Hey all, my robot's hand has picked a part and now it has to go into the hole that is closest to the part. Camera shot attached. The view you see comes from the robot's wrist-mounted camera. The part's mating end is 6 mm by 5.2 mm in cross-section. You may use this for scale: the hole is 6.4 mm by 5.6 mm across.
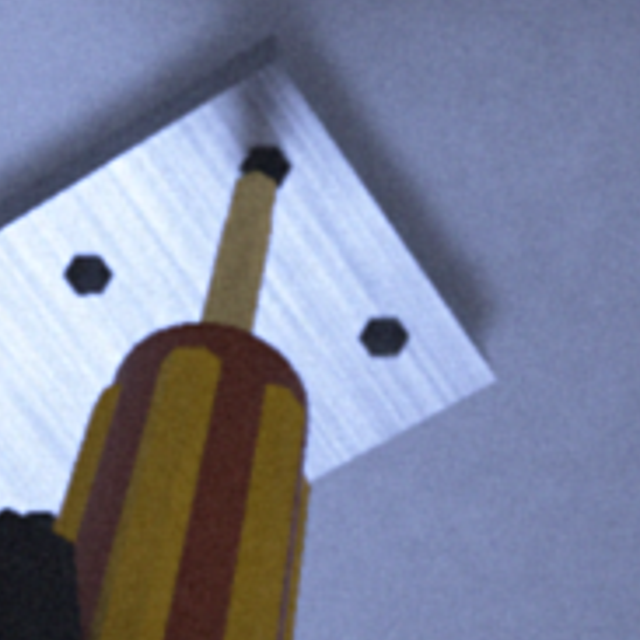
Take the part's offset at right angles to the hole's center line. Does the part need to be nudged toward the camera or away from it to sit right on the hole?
Toward it
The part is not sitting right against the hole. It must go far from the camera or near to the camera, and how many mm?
Near to the camera, by 1.9 mm.
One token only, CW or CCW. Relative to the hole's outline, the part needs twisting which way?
CW
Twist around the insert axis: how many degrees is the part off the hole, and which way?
24°, counterclockwise
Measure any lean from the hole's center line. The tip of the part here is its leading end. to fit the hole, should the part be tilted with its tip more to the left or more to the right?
left
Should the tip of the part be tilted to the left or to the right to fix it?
The tip should be tilted to the left.
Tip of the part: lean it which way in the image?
Left
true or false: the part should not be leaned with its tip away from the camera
false
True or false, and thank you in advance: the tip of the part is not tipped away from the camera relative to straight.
True
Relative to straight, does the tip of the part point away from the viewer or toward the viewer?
toward
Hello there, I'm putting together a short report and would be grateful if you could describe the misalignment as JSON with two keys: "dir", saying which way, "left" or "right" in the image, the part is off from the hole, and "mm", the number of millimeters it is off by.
{"dir": "left", "mm": 1.4}
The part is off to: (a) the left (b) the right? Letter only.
a
